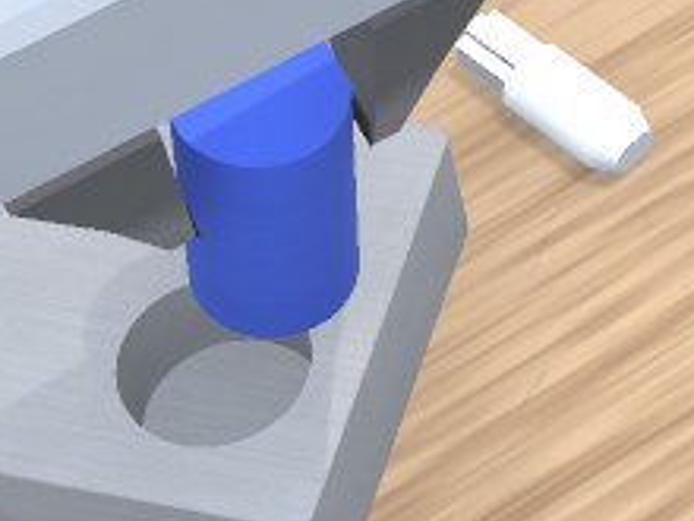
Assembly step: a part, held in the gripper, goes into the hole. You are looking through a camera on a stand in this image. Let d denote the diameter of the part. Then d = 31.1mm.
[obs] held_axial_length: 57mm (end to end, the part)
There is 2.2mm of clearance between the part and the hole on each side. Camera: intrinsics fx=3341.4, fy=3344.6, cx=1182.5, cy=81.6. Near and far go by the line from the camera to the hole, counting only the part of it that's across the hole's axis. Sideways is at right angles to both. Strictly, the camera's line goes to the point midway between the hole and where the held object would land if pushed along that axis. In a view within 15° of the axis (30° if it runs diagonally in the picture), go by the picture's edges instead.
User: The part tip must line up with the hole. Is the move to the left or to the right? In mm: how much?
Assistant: 16 mm left

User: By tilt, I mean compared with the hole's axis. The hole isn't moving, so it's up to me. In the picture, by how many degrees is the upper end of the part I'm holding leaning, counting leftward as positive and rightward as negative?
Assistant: -7°

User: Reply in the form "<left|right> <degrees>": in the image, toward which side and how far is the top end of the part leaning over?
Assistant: right 7

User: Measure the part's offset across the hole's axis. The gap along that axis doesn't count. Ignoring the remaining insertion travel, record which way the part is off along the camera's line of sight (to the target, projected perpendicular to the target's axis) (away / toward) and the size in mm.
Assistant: Away, 14 mm

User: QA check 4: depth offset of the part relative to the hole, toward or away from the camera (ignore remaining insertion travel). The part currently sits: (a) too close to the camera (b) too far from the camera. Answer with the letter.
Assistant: b
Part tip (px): (274, 266)
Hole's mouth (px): (214, 361)
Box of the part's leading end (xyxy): [188, 197, 359, 337]
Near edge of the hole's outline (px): (241, 440)
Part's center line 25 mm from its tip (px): (268, 193)
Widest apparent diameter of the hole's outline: 200 px
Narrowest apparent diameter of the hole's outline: 164 px
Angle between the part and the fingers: 16°
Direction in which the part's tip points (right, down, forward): [-0.17, 0.57, 0.80]
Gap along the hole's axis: 3 mm
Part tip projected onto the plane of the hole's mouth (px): (276, 273)
